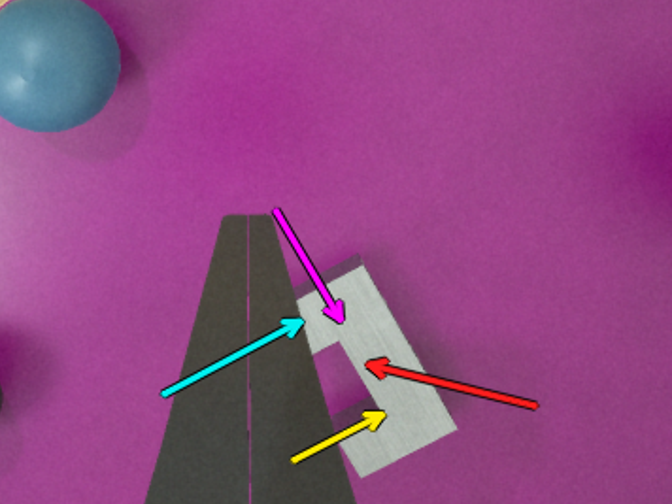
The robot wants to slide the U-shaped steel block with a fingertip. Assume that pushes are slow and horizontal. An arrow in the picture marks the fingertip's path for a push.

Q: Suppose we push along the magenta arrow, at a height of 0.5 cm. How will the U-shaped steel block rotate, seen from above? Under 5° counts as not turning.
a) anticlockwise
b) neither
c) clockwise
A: b
